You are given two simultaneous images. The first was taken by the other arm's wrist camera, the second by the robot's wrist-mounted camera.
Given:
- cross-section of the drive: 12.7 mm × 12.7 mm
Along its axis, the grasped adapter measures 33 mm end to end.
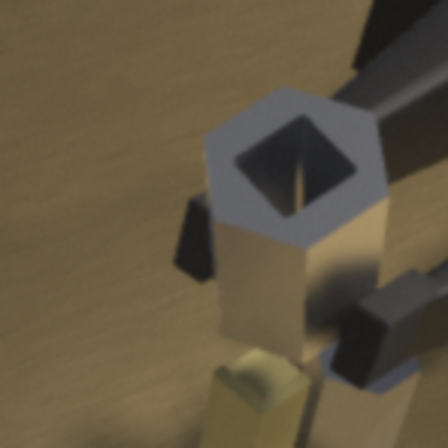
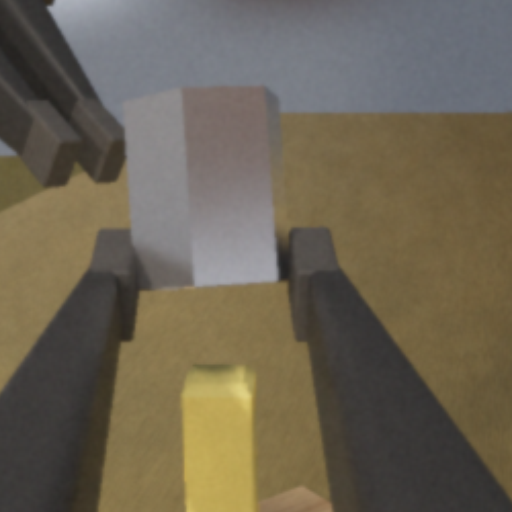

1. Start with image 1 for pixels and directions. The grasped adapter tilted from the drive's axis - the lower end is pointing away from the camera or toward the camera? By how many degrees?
Away, 15°

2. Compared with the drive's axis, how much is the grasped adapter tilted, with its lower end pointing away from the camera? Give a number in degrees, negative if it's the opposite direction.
15
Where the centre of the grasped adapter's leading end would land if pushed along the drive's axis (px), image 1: (274, 363)
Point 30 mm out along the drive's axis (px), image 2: (213, 213)
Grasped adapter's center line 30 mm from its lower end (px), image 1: (294, 177)

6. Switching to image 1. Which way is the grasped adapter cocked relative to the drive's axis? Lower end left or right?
Right

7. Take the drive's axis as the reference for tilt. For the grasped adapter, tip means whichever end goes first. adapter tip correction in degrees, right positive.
-6
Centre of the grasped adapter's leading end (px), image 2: (214, 285)

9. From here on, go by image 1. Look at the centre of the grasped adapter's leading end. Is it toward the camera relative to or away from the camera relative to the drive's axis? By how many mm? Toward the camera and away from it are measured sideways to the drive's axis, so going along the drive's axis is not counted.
Away, 2.2 mm

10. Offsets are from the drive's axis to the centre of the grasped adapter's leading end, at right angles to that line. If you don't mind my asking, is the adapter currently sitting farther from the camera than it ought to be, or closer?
farther

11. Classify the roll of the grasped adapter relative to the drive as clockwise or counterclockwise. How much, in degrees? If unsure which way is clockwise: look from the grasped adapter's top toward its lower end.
Clockwise, 7°

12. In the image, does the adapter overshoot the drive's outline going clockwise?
Yes.
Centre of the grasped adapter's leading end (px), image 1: (291, 290)
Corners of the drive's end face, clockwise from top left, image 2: (193, 363), (249, 363), (246, 385), (186, 385)
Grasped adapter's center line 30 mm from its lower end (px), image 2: (203, 115)
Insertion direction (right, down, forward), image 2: [0.05, 0.97, 0.25]
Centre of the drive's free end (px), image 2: (218, 374)
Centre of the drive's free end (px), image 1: (263, 370)
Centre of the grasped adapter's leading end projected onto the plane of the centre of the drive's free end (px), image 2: (217, 379)
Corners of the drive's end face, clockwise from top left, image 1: (220, 366), (263, 339), (305, 374), (263, 402)
